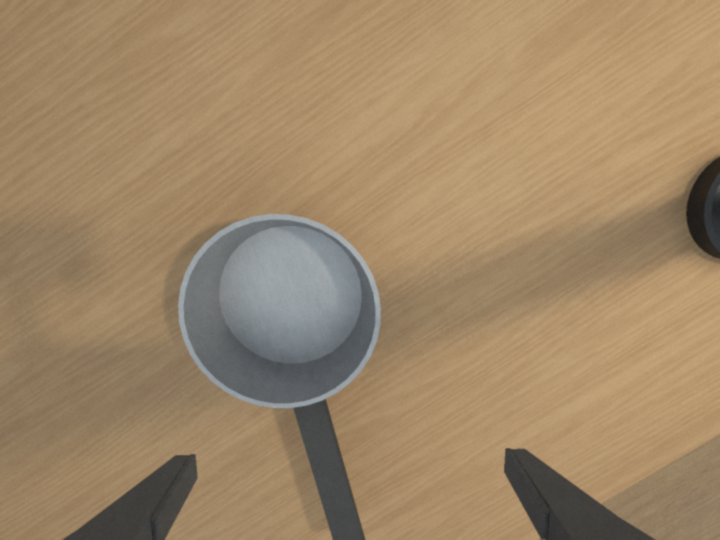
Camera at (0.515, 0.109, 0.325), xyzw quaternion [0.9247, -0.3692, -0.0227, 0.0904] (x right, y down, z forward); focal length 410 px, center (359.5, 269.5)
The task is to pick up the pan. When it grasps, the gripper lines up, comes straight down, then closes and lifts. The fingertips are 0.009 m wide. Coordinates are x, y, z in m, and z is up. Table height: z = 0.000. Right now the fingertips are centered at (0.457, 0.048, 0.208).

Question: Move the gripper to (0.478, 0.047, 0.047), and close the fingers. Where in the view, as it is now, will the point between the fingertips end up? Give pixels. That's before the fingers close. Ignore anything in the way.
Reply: (372, 296)

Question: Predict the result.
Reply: It swings in the fingers, since they grip too far from its center of mass.
